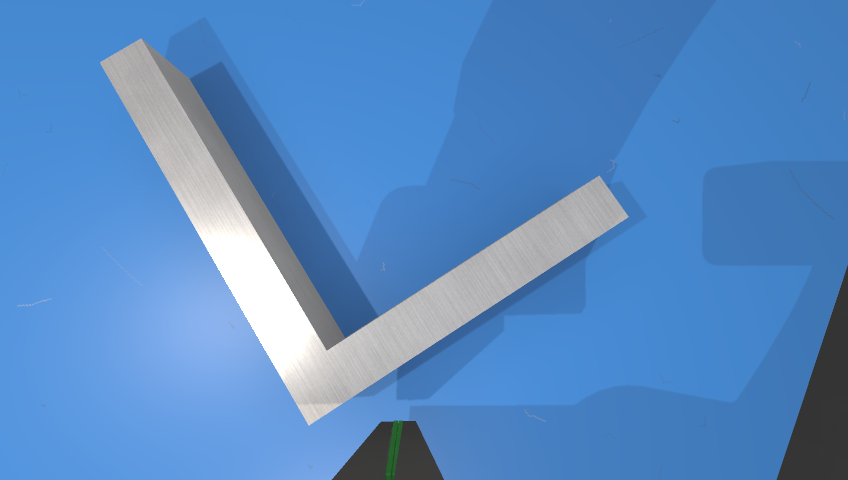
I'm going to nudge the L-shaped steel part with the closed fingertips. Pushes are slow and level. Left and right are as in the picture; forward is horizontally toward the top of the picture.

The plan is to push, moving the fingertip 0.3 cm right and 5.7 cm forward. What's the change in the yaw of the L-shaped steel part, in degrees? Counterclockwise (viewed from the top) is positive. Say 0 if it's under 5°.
10
